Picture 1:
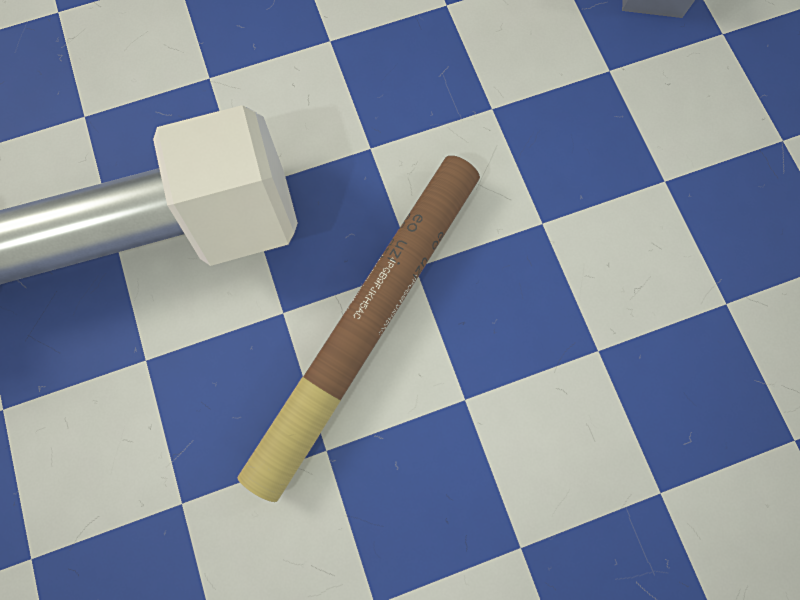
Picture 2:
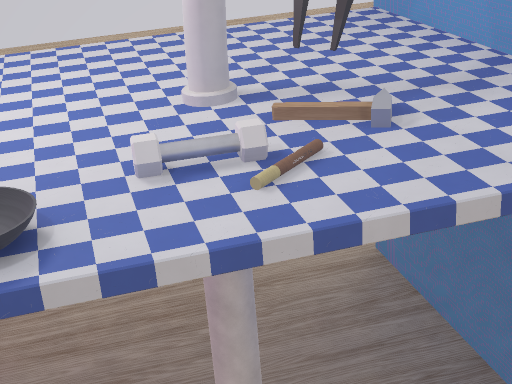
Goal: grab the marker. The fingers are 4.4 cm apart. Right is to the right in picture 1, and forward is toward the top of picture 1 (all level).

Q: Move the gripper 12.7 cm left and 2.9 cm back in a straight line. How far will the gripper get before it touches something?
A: All the way
